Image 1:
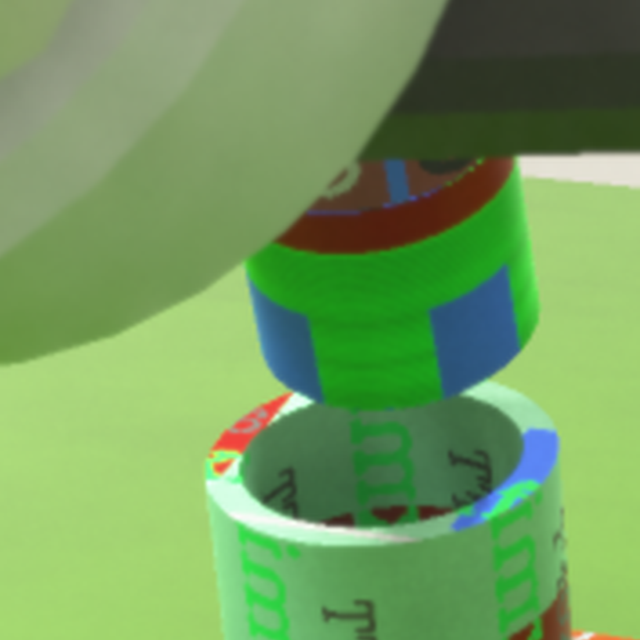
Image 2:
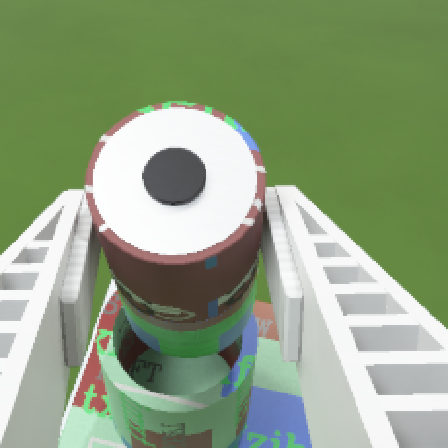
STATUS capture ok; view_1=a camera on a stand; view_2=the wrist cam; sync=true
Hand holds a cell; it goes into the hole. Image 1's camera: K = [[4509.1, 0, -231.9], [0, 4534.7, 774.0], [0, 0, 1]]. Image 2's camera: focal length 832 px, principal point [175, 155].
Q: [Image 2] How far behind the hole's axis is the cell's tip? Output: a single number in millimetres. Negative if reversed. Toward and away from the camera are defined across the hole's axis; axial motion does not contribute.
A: 2.5
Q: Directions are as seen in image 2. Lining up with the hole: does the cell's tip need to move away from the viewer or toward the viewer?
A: toward
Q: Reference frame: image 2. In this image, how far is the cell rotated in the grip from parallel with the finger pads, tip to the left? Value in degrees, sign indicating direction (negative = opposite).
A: -2
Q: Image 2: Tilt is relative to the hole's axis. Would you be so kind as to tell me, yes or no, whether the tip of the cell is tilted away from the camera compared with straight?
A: Yes
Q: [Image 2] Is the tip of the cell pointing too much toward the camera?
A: No
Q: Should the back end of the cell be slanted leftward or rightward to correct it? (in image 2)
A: It should be slanted rightward.
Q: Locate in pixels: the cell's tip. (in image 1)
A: [400, 325]
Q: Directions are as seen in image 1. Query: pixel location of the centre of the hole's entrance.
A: [380, 456]
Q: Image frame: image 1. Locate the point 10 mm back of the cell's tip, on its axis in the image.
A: [384, 238]
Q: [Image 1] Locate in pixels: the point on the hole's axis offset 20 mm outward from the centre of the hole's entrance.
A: [362, 264]
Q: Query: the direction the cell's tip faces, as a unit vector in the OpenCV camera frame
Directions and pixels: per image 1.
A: [0.23, 0.73, 0.64]
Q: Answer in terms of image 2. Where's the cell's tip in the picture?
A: [188, 292]
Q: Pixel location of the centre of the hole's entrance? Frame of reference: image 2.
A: [177, 333]
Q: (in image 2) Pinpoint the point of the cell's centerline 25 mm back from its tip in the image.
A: [182, 244]
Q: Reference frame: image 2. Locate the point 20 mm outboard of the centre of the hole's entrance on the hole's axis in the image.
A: [175, 285]
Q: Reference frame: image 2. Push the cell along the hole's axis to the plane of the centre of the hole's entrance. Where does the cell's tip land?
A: [189, 321]
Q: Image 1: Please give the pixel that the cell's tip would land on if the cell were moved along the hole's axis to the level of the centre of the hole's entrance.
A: [410, 442]
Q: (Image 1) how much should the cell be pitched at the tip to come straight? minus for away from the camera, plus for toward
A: +9°
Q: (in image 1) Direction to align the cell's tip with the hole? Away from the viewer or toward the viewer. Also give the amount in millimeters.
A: 2.1 mm toward
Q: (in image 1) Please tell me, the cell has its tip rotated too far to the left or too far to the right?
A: Too far to the right.
